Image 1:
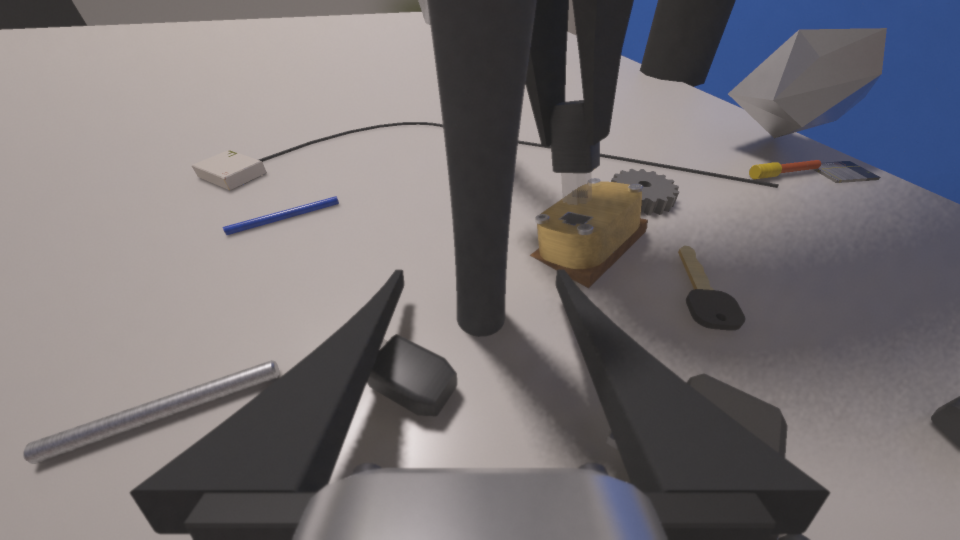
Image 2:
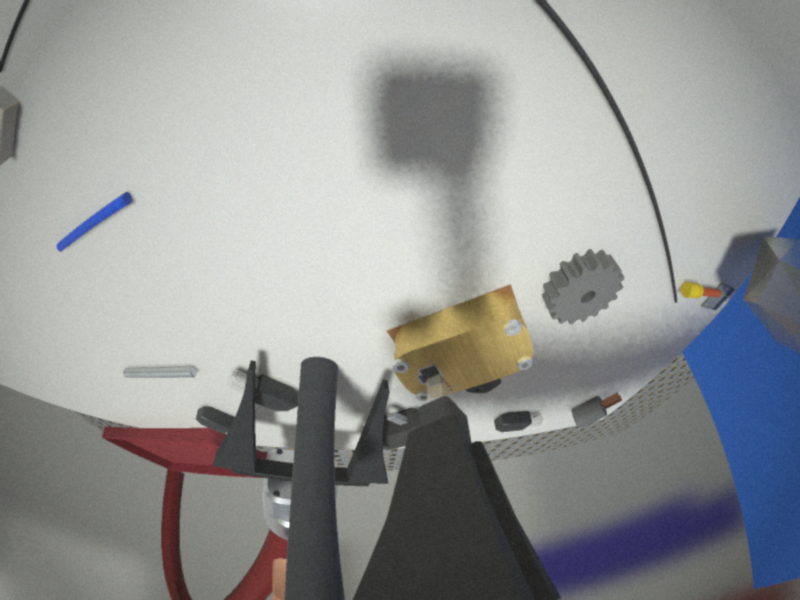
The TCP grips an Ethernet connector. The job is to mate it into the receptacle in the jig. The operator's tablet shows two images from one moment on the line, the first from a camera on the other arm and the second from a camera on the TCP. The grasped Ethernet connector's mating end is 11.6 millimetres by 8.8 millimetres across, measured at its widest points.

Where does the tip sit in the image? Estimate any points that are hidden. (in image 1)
(577, 200)
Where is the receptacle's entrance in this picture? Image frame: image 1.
(575, 218)
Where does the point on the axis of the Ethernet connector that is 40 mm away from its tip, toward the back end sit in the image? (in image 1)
(573, 109)
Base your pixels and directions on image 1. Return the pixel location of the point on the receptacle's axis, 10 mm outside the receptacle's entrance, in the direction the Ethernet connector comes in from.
(575, 198)
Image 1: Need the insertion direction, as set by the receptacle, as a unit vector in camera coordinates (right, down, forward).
[0.17, 0.82, 0.55]
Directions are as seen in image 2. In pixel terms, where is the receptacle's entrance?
(432, 376)
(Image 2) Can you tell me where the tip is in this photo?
(440, 384)
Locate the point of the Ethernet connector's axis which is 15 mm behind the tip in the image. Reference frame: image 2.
(443, 412)
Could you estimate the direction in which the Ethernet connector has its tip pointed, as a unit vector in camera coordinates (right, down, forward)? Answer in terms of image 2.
[0.01, -0.53, 0.85]
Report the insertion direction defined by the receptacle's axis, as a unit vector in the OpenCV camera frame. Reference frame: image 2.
[0.04, -0.59, 0.80]
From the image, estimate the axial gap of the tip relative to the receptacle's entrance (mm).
6.9 mm
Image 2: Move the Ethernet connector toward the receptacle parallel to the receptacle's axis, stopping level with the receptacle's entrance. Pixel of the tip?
(439, 371)
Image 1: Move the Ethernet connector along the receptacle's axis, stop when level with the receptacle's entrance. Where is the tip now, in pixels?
(577, 214)
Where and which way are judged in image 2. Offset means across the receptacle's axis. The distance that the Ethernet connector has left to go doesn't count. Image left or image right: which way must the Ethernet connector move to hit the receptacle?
Image left
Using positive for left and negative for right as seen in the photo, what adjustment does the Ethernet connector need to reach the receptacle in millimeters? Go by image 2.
+3.1 mm
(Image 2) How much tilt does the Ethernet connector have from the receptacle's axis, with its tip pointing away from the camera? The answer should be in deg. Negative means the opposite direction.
4
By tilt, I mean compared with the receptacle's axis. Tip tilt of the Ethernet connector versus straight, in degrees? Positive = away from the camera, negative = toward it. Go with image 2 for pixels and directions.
+4°
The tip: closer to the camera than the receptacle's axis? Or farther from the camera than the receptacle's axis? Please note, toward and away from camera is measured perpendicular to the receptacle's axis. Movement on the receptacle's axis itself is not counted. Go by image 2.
Closer
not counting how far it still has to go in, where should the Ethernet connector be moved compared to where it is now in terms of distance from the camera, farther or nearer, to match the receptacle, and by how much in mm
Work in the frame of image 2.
farther, 2.7 mm
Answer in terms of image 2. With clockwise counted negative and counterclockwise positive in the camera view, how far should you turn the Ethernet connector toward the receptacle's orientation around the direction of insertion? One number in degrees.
-8°
